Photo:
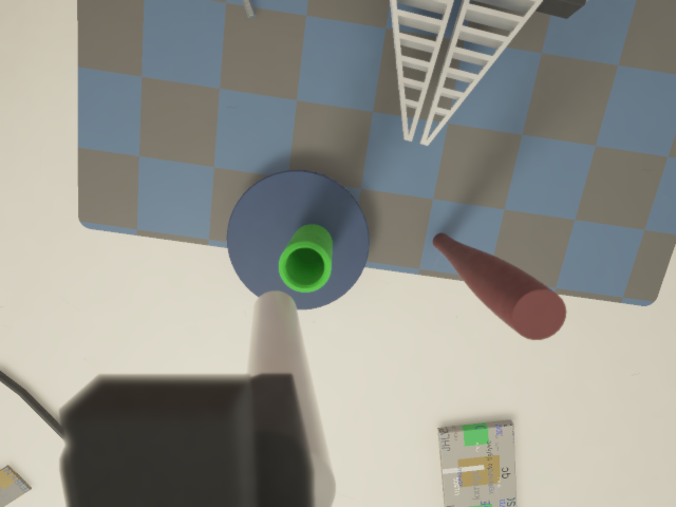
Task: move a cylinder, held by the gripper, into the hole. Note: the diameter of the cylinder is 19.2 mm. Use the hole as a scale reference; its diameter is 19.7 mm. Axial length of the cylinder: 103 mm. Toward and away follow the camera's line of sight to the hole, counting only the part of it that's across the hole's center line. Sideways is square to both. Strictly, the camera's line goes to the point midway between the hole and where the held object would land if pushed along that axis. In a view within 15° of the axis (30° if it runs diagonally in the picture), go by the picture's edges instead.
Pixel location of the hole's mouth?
[304, 267]
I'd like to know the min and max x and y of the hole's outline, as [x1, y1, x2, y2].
[285, 248, 324, 286]
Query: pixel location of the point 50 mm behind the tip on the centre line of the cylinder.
[277, 364]
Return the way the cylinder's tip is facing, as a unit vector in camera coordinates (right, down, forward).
[-0.17, -0.19, 0.97]
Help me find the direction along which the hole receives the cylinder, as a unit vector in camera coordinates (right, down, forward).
[0.00, -0.22, 0.97]
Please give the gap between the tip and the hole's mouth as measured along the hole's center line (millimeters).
26 mm
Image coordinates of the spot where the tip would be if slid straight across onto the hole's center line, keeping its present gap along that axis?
[300, 282]
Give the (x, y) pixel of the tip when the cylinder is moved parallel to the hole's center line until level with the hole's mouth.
[282, 293]
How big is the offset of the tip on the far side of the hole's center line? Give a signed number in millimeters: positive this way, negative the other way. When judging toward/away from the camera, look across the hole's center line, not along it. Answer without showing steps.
+17
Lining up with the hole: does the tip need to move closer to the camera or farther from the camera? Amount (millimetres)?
closer, 17 mm
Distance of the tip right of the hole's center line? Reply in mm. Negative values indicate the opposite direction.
-6
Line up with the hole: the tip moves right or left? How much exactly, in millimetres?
right, 6 mm
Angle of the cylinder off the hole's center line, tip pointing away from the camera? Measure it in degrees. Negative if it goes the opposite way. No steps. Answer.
+5
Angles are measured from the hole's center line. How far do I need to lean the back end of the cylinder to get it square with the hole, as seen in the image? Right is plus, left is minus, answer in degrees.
-9°
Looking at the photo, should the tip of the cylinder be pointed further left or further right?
It should be pointed further right.
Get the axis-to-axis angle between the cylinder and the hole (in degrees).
10°
